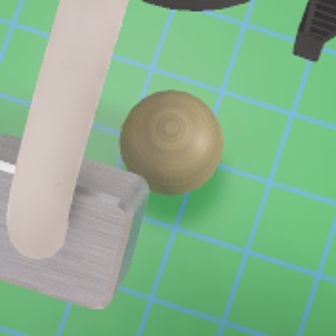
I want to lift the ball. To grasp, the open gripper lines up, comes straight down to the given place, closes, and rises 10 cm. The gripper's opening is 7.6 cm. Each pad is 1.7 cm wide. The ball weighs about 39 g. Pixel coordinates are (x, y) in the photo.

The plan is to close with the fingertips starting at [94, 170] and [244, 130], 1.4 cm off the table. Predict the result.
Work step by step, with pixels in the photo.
Way in: clear.
The fingers overlap it by 3.6 cm from their tips.
Width at the pads: 4.9 cm
Once gripped, the pads press on it head-on.
Weight: about 39 g
Center of mass: [171, 143], 0.1 cm horizontally from the middle of where it's gripped
The pads can hold that.
Answer: It's held firmly, and lifts cleanly.
